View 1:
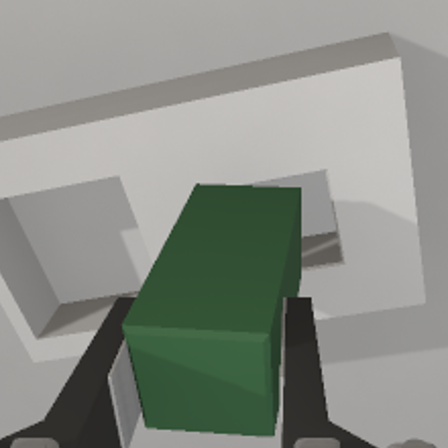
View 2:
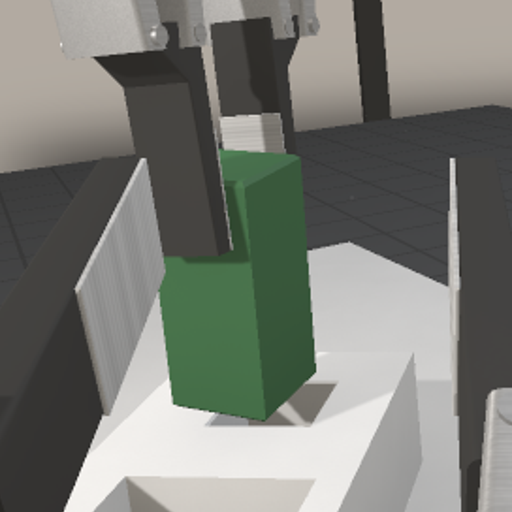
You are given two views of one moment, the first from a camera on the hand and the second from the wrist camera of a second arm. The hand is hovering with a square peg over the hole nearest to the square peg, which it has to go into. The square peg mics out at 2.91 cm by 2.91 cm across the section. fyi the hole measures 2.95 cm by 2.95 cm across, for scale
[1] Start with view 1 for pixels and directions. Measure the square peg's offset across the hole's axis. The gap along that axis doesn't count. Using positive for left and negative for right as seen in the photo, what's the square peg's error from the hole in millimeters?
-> +9.8 mm
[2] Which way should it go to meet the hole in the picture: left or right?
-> Right
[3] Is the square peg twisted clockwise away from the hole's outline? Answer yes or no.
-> Yes
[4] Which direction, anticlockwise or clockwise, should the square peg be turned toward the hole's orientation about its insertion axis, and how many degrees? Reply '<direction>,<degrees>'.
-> anticlockwise,12
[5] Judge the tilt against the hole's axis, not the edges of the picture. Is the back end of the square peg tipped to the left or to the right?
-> left
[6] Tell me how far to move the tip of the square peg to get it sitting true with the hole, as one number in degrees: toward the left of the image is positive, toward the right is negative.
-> 3°
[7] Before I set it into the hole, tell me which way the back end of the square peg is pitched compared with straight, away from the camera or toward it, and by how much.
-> Away from the camera by 4°
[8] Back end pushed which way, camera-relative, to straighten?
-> Toward the camera.
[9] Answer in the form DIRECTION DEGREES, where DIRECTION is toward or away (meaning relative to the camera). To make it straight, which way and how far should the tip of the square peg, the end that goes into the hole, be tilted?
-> away 4
